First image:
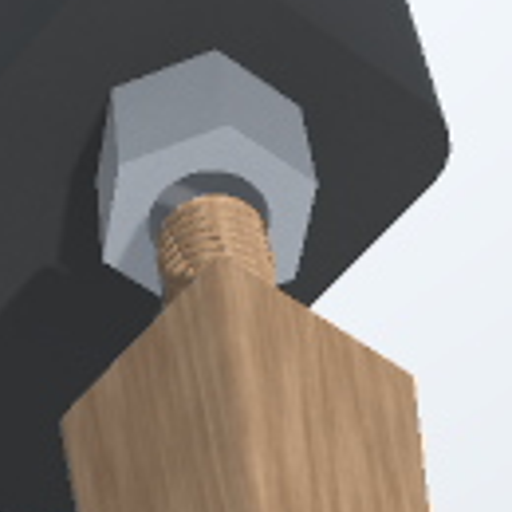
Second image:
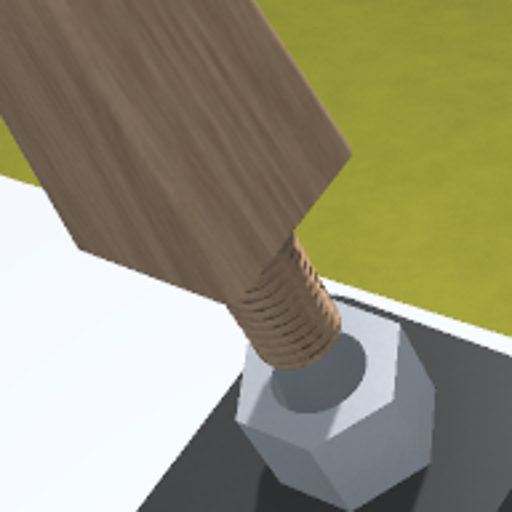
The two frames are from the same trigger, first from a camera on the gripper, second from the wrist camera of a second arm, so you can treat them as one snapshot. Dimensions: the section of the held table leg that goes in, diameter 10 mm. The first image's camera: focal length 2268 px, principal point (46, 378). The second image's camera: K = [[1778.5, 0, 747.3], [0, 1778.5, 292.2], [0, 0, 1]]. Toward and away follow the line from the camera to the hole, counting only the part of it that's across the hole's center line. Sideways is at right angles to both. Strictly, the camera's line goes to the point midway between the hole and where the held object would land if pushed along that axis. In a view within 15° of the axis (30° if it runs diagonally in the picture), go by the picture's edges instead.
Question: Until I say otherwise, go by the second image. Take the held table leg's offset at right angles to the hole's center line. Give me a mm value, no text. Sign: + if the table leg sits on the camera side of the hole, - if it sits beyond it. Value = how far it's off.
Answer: -1.6

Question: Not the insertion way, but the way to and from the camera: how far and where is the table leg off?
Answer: 1.6 mm too far from the camera

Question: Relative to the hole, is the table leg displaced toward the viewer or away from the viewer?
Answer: Away from the viewer
